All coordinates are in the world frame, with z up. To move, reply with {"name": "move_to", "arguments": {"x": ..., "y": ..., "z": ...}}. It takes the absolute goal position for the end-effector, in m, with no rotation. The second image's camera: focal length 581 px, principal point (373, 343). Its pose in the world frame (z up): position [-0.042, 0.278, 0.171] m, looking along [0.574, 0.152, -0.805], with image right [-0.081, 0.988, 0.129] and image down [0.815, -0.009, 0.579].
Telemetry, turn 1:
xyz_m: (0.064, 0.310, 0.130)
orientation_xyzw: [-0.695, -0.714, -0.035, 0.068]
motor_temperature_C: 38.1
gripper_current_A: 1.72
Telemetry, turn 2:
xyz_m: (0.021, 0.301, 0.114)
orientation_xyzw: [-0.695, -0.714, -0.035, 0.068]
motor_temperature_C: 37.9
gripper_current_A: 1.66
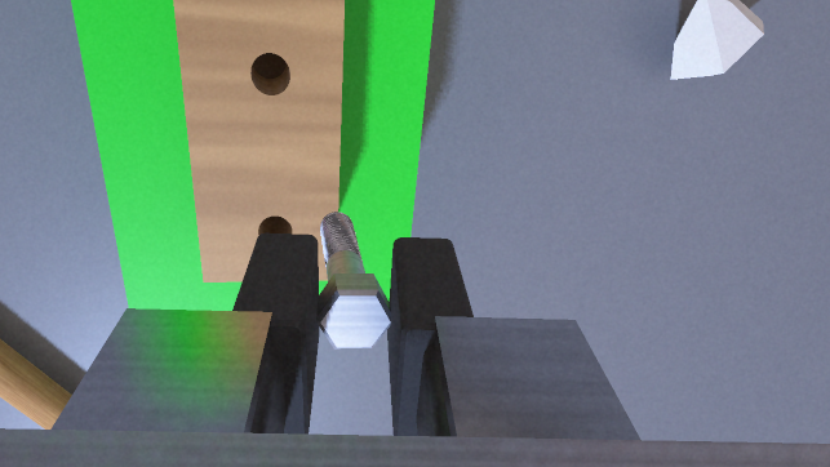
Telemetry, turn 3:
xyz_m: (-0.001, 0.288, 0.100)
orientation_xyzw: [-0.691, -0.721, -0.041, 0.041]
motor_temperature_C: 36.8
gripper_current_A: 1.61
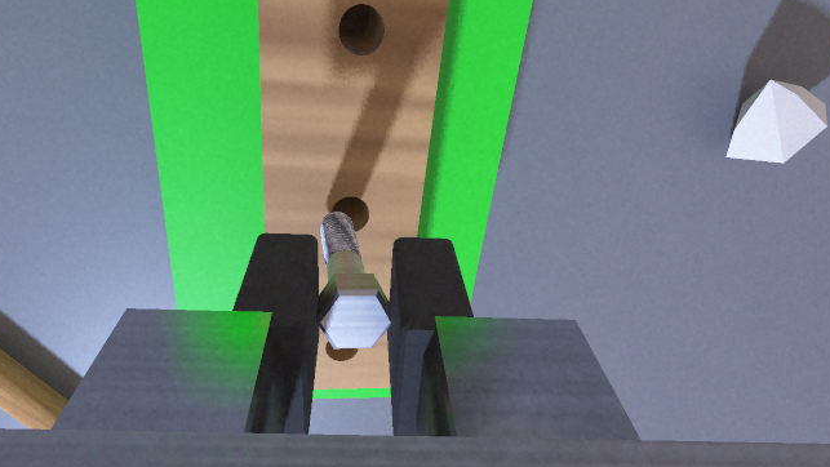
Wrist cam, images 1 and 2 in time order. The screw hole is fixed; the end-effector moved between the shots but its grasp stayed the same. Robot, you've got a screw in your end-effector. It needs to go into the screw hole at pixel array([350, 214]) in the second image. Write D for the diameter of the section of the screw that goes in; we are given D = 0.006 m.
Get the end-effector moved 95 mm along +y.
{"name": "move_to", "arguments": {"x": -0.001, "y": 0.383, "z": 0.100}}
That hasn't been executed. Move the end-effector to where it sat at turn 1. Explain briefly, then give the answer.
Now at (-0.001, 0.288, 0.100)
Move by (0.065, 0.022, 0.030)
x: -0.001 + 0.065 = 0.064
y: 0.288 + 0.022 = 0.310
z: 0.100 + 0.030 = 0.130
Final answer: {"name": "move_to", "arguments": {"x": 0.064, "y": 0.310, "z": 0.130}}
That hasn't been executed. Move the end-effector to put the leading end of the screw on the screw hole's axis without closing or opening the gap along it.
{"name": "move_to", "arguments": {"x": -0.002, "y": 0.291, "z": 0.100}}
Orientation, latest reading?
[-0.691, -0.721, -0.041, 0.041]
